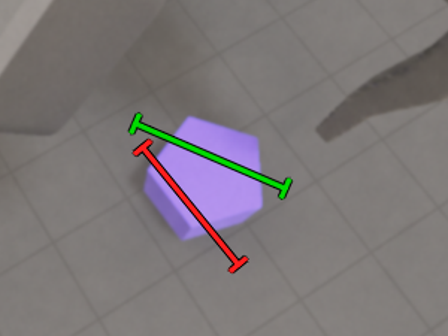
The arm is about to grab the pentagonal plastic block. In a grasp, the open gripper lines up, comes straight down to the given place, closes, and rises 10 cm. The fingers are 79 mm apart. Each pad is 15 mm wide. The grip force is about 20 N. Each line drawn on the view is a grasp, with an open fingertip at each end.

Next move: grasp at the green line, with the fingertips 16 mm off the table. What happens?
It's held firmly, and lifts cleanly.
